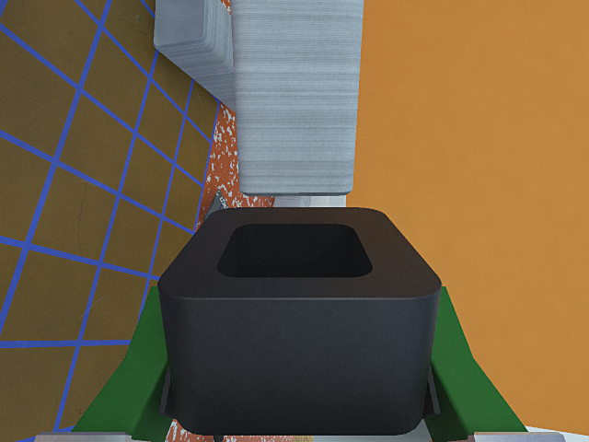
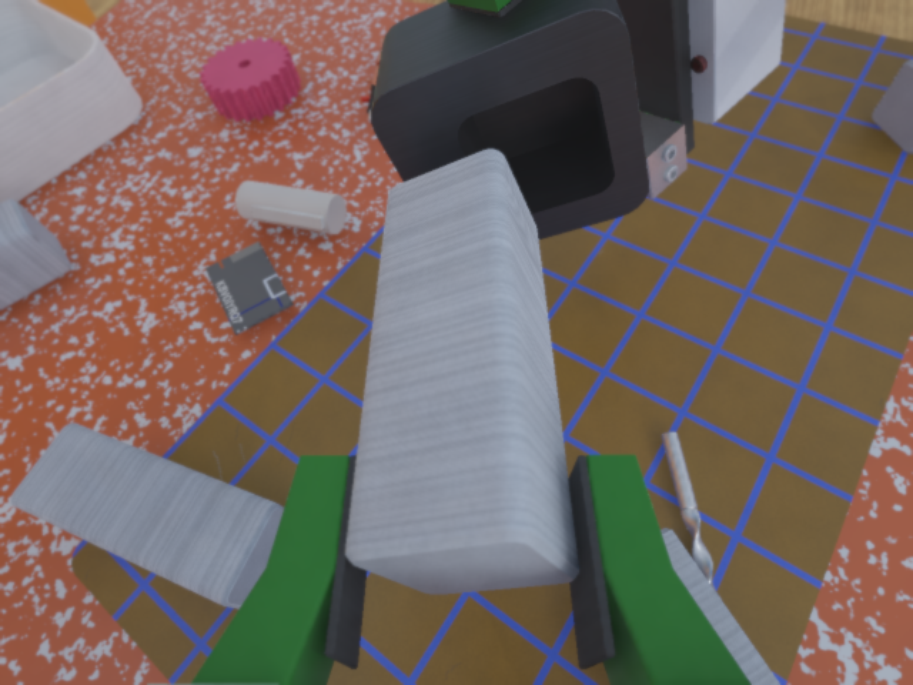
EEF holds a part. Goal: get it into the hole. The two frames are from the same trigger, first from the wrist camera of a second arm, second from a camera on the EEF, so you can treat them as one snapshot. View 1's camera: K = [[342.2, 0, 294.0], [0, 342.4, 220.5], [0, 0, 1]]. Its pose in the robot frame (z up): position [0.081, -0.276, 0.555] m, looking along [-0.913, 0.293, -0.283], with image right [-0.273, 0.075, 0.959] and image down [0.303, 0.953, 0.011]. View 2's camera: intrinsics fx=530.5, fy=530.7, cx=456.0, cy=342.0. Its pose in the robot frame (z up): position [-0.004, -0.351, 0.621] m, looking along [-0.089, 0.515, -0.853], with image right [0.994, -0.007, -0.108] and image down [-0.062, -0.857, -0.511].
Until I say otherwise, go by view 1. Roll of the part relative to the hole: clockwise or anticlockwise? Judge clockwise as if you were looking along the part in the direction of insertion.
Anticlockwise

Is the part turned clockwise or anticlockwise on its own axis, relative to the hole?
Anticlockwise

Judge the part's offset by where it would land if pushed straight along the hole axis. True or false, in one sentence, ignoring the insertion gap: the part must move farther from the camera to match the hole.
False, it must not move farther from the camera.

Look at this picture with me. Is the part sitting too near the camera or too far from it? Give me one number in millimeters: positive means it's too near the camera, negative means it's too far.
-19.4 mm

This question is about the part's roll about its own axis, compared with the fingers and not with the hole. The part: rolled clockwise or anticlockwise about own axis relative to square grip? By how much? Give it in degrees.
25° anticlockwise

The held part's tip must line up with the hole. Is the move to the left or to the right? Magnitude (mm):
0.2 mm right

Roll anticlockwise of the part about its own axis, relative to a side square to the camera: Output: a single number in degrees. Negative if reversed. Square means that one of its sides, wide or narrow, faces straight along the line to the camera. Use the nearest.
+3

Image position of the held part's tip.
(293, 184)

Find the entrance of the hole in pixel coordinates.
(294, 245)

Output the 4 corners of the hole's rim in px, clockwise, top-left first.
(237, 223), (351, 223), (378, 277), (210, 277)

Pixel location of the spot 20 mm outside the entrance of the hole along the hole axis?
(294, 162)

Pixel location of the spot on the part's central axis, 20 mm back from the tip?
(294, 111)

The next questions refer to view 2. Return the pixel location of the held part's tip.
(464, 211)

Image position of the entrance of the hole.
(538, 157)

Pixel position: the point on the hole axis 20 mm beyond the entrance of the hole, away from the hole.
(546, 213)

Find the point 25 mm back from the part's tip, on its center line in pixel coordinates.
(465, 289)

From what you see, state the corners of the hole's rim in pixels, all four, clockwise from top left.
(450, 123), (595, 69), (617, 188), (496, 224)

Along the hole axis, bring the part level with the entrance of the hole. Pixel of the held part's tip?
(464, 182)

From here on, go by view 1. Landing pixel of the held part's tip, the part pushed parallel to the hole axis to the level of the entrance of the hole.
(294, 220)
